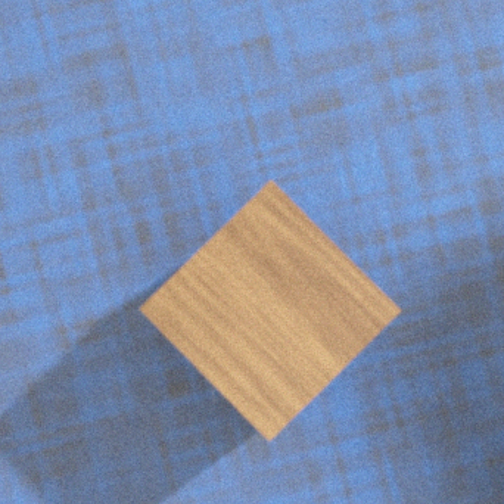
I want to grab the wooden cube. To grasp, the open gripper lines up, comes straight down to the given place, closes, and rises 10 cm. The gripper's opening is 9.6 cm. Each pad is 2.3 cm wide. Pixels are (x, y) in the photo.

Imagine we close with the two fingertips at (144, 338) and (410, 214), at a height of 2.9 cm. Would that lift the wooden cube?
Yes.
